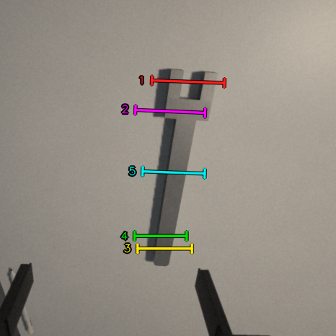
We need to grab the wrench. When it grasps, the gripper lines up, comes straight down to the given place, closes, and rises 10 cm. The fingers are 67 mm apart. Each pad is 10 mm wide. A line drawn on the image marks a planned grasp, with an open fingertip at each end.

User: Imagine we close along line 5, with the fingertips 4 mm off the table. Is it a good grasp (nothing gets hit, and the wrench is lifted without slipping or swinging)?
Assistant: Yes.
